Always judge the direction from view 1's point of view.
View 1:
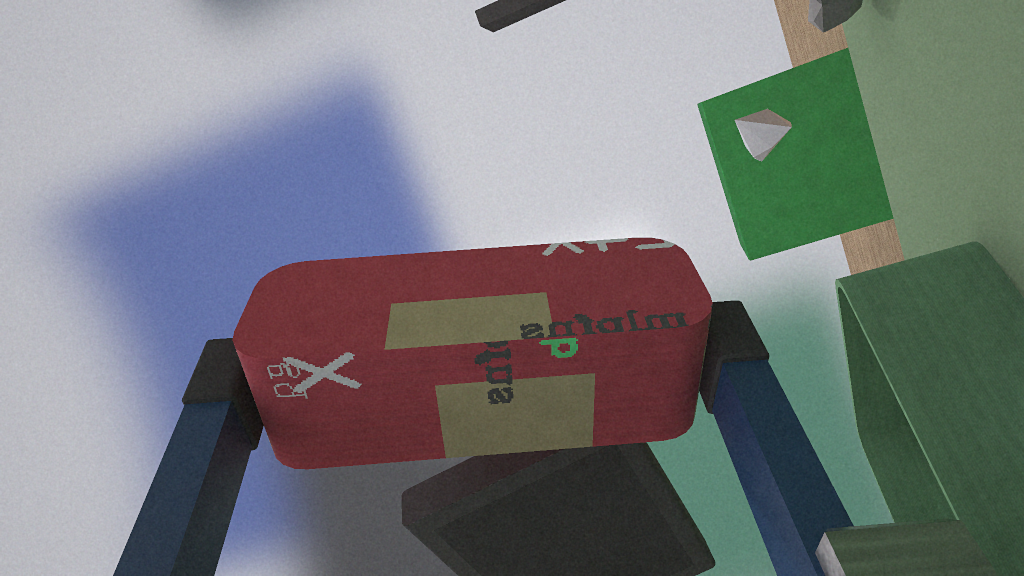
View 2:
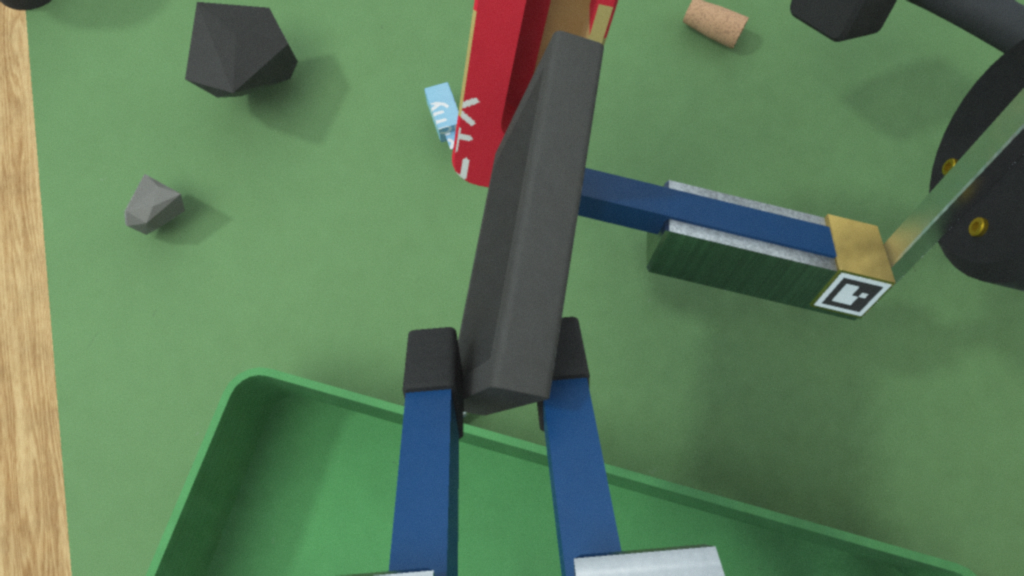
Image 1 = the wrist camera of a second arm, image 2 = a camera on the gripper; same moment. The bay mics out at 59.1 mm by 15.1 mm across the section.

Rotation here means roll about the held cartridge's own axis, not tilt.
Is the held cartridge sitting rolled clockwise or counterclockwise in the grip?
counterclockwise
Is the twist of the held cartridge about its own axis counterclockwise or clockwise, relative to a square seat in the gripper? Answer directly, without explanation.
counterclockwise
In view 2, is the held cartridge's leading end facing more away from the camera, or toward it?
away
